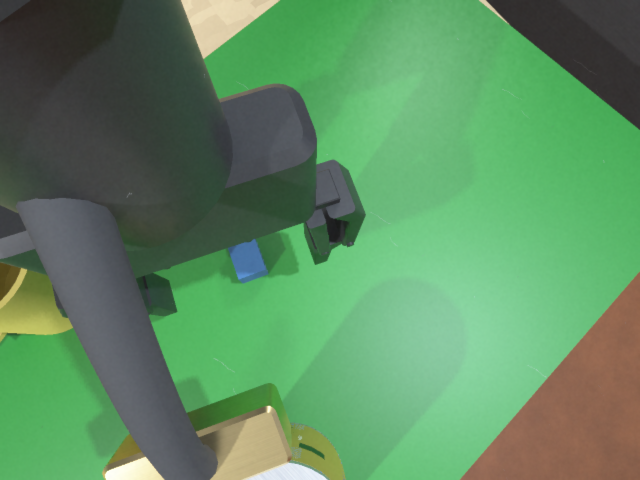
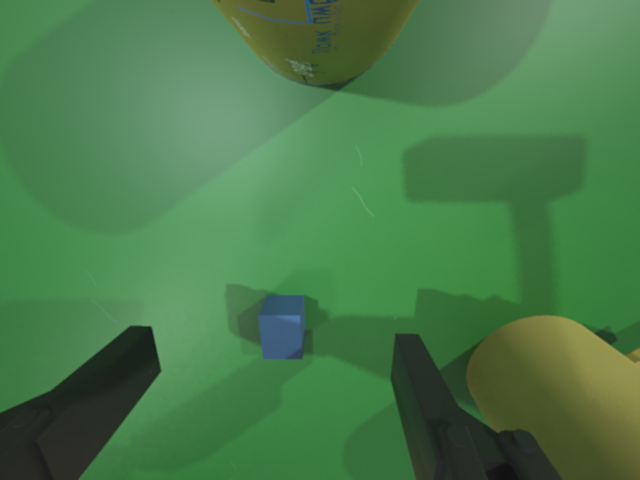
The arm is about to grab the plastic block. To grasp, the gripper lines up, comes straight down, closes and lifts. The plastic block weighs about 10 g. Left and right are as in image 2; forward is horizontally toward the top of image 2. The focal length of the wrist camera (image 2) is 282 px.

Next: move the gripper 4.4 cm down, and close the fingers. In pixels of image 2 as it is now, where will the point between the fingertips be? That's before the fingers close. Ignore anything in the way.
[289, 296]

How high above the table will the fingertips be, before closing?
0.6 cm

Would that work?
Yes
